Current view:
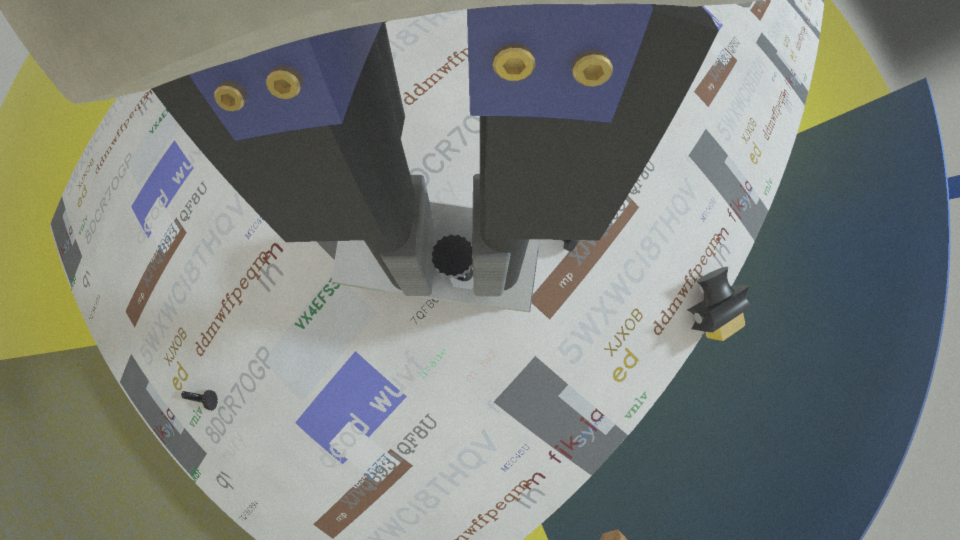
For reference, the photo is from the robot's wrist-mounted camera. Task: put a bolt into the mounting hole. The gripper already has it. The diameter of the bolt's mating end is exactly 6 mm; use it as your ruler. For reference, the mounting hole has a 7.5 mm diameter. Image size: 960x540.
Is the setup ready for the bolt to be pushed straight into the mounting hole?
No. Tilt the bolt's back end 7.0 degrees right and 10.3 degrees toward the bottom of the picture, pivoting on its tip. Shift the bolt 1.9 mm right and 0.5 mm toward the top of the picture. Then guide it straight in.
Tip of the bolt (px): [460, 273]
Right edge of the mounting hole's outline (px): [473, 272]
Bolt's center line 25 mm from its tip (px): [454, 258]
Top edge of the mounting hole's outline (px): [464, 263]
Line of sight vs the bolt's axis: 13.2 degrees
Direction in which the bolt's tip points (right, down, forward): [0.03, 0.22, 0.97]

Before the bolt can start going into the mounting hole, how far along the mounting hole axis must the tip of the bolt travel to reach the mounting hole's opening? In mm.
Unclear when looking along the axis: about 0 to 15 mm. A side view would help.
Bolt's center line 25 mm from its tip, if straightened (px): [463, 271]
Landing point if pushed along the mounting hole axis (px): [460, 274]
